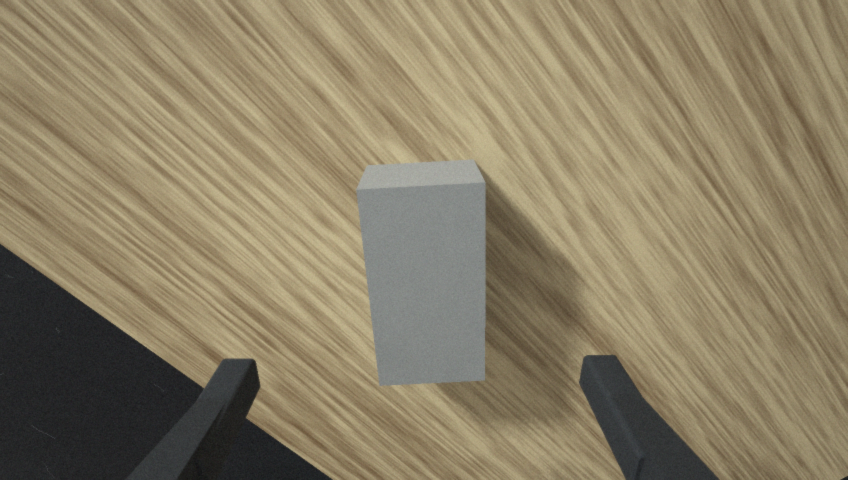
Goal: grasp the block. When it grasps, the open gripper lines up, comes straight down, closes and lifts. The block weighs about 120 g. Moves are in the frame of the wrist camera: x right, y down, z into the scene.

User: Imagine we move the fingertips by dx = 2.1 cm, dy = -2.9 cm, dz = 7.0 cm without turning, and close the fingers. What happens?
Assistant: It's held firmly, and lifts cleanly.

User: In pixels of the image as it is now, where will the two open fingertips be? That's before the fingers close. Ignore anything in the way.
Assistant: (367, 256) and (570, 254)

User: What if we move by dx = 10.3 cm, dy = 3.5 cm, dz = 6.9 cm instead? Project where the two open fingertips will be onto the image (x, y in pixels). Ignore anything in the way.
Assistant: (558, 405) and (761, 403)

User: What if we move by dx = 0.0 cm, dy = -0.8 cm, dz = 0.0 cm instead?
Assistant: (258, 341) and (580, 338)

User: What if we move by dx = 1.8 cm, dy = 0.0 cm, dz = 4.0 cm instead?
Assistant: (348, 340) and (590, 337)
